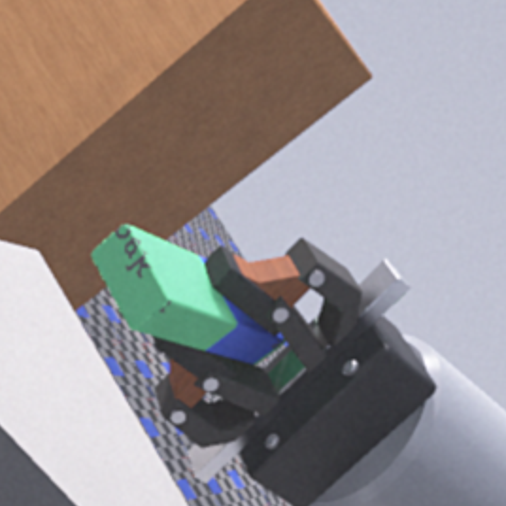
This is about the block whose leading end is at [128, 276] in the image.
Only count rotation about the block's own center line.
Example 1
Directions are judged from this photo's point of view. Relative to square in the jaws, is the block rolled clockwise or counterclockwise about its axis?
clockwise

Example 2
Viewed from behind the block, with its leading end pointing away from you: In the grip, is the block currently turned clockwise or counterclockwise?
counterclockwise

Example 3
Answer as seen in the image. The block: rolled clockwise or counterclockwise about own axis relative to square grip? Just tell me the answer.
clockwise
